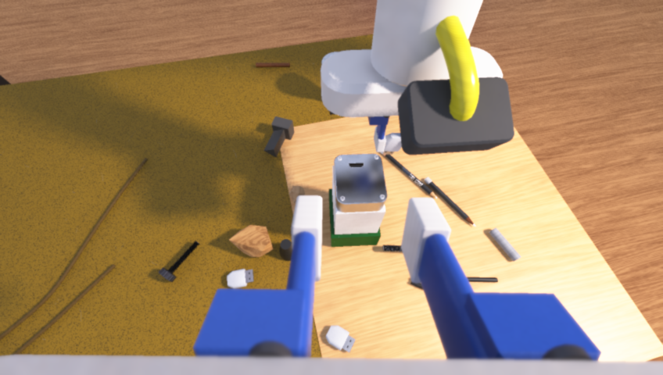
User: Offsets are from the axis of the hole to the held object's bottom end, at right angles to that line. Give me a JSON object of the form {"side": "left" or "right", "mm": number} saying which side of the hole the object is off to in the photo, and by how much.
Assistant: {"side": "right", "mm": 26.6}

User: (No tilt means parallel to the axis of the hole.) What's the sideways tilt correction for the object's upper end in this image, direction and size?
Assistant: Left, 9°

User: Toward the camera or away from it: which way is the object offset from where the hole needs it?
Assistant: Away

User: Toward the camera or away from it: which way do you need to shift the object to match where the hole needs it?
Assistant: Toward
